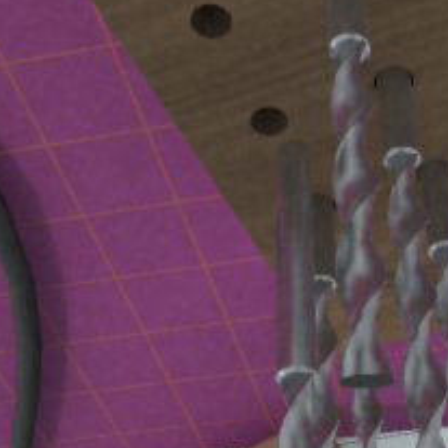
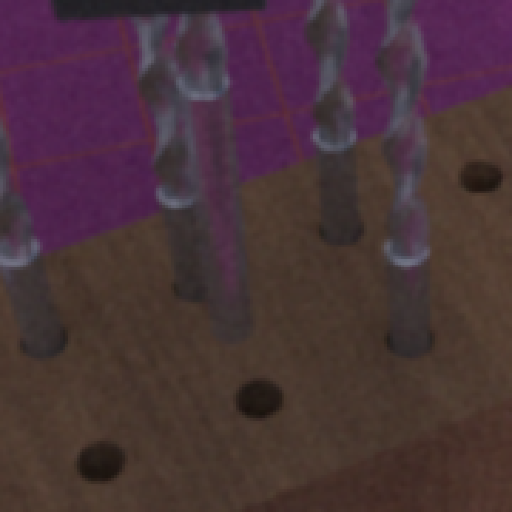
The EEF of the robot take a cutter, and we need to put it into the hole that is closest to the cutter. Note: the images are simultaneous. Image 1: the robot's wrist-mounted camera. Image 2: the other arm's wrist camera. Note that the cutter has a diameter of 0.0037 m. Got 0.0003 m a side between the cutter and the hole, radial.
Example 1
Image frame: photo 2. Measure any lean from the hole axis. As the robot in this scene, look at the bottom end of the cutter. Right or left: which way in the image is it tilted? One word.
left
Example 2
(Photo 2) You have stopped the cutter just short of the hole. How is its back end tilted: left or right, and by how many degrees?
Right, 2°
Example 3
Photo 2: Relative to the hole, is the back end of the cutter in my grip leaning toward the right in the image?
Yes
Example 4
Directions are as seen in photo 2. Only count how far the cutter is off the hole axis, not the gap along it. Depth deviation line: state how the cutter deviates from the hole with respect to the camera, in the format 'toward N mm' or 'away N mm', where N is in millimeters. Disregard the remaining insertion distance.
away 2.8 mm
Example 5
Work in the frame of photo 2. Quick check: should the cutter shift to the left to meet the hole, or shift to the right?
It should shift to the right.
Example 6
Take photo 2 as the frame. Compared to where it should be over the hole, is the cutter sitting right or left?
left
